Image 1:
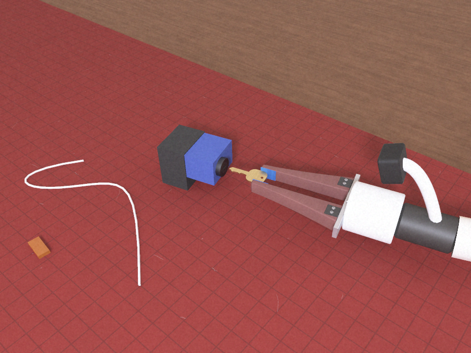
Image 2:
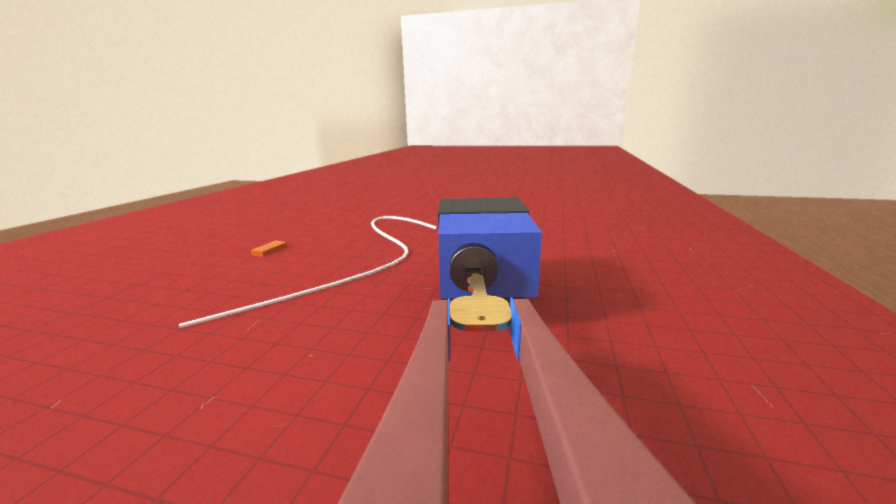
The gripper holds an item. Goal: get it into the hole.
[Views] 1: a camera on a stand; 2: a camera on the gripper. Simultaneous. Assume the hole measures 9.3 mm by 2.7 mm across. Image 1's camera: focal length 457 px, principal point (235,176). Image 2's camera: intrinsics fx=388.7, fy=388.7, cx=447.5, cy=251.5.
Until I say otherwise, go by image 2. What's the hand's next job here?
It's lined up and straight, so guide it straight in.

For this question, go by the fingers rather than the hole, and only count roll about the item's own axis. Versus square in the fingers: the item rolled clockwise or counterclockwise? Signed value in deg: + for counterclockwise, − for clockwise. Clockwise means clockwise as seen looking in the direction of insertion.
0
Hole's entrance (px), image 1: (224,167)
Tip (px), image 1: (229,169)
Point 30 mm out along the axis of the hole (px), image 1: (243,173)
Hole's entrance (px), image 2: (473,270)
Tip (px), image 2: (474,275)
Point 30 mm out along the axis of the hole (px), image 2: (477,293)
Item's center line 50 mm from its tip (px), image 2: (481,321)
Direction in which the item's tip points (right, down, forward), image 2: [0.00, -0.34, 0.94]
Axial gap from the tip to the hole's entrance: 7.8 mm
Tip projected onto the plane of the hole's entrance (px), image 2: (473,270)
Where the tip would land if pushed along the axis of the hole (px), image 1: (224,167)
